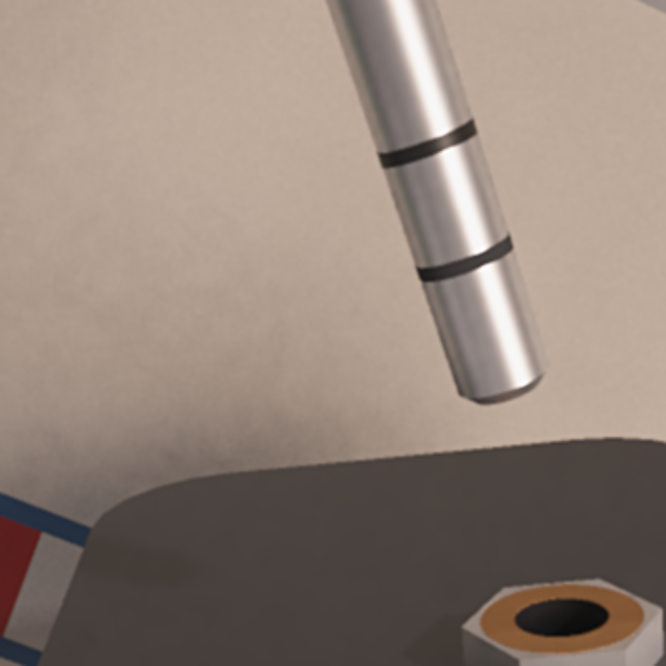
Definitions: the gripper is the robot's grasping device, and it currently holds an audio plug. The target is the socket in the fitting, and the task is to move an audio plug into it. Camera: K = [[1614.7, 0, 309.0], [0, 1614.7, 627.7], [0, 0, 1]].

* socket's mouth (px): (561, 617)
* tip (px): (507, 391)
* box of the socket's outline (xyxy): [513, 598, 609, 638]
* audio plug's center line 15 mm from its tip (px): (436, 172)
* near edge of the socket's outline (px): (563, 638)
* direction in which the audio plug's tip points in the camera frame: [0.34, 0.86, 0.37]
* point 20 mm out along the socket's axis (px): (547, 338)
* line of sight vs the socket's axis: 65.1 degrees
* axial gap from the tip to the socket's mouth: 16.4 mm
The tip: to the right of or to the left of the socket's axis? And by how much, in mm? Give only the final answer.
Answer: 2.8 mm left
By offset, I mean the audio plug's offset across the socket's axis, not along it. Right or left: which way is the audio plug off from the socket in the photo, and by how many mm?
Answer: Left, 2.8 mm
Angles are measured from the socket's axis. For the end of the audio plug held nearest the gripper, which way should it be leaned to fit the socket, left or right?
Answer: right
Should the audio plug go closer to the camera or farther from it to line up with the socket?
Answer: Closer
